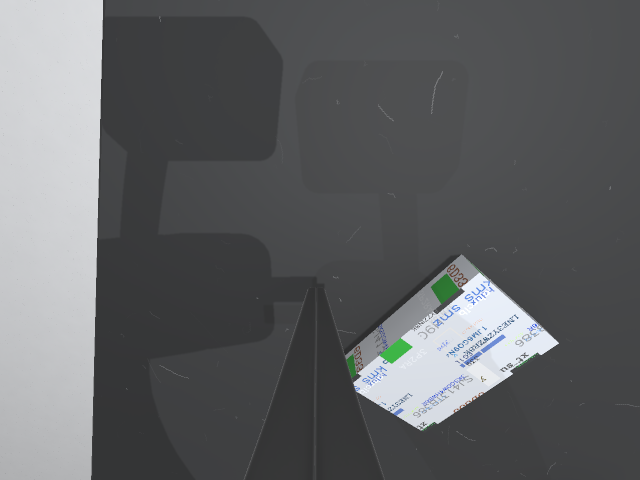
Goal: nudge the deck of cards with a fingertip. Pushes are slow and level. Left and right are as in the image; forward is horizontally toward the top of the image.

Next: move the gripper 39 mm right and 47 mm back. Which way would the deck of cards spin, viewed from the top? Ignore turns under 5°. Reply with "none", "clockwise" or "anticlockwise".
anticlockwise

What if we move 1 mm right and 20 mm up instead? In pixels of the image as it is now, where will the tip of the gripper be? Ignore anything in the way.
(317, 319)
